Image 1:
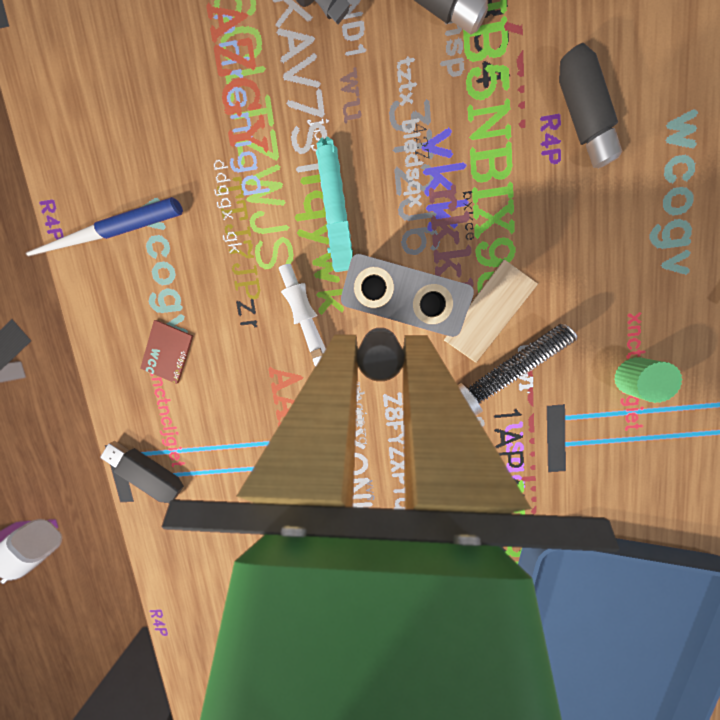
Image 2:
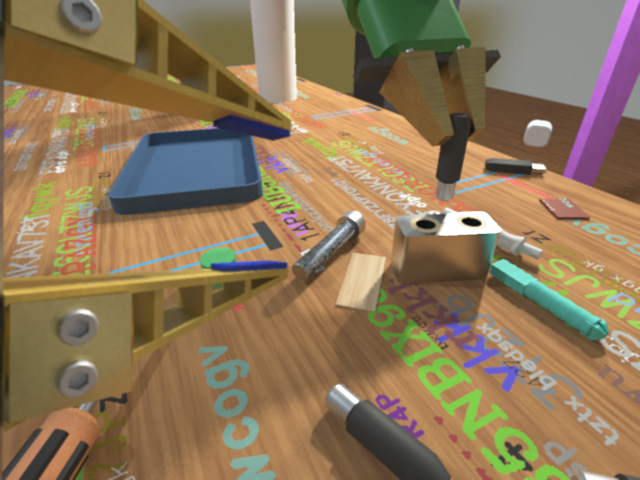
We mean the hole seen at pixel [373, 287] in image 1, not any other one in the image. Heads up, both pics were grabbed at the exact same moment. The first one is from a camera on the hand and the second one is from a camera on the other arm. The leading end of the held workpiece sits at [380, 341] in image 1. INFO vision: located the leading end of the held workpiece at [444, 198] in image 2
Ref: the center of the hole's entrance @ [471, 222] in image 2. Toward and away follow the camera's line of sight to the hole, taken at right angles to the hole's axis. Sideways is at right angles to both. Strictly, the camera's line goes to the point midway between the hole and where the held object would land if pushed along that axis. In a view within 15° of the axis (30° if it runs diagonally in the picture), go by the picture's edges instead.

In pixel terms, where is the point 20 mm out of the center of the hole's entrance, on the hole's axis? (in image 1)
[372, 283]
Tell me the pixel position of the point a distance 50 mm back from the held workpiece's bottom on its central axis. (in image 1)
[380, 361]
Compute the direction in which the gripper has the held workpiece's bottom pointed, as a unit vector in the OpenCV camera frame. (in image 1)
[0.07, -0.17, 0.98]
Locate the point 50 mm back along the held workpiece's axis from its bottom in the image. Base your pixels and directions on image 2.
[458, 117]
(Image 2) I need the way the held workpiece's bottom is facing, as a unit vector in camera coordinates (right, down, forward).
[0.02, 0.84, 0.54]
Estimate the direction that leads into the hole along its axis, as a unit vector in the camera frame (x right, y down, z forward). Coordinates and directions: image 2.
[0.01, 0.84, 0.54]
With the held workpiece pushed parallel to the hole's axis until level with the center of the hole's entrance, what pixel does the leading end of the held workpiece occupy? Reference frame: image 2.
[442, 205]
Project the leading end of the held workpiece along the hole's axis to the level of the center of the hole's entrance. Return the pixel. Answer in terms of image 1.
[380, 340]
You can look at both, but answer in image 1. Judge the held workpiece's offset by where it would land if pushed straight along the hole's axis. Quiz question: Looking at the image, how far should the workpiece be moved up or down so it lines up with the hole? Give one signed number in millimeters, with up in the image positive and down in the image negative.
+23.6 mm
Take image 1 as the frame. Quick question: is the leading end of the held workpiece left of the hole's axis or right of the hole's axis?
Right
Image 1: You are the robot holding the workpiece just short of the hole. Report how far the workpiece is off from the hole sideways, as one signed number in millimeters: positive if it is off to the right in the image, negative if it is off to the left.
+3.1 mm
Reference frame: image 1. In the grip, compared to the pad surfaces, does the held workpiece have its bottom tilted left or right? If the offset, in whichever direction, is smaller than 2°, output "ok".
ok
